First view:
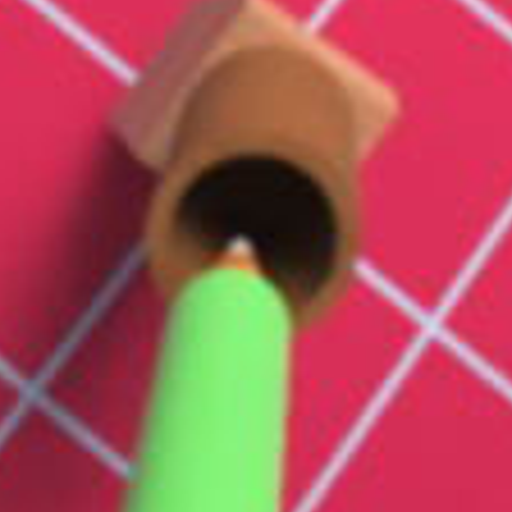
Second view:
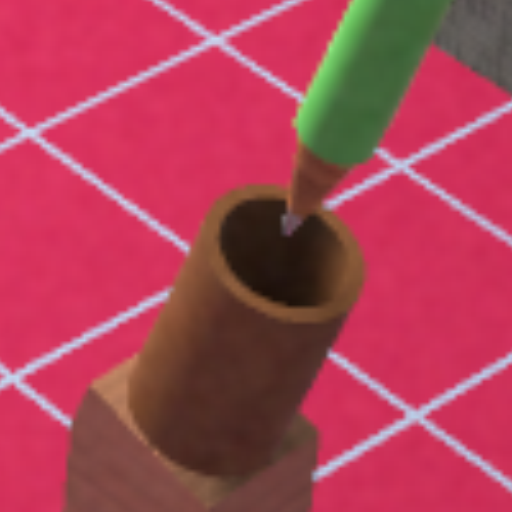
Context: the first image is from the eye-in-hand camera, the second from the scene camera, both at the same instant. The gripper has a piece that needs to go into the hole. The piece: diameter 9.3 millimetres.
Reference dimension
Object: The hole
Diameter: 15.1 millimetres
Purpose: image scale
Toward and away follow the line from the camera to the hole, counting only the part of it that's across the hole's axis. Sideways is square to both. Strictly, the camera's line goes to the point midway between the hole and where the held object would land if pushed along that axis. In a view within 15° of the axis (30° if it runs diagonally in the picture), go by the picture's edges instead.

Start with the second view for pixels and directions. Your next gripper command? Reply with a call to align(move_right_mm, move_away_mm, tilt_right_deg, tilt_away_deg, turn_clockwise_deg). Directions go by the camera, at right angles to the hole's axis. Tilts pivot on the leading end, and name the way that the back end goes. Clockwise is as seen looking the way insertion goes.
align(0.7, 1.1, 0, 0, 0)

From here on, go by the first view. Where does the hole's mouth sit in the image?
[253, 238]

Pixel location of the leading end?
[240, 245]

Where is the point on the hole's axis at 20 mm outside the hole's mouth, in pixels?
[240, 337]

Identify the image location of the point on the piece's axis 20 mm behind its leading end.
[225, 348]

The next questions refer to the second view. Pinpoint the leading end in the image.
[287, 231]

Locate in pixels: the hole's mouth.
[284, 252]

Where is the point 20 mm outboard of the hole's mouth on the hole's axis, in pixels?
[342, 137]

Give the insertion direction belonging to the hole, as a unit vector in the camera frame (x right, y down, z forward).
[-0.23, 0.74, 0.63]

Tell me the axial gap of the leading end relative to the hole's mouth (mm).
4.3

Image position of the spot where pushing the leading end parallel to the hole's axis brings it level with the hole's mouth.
[274, 255]

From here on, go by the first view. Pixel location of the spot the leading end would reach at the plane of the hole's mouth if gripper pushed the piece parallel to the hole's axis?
[243, 227]

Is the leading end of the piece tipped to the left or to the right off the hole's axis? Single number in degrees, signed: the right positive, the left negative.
0
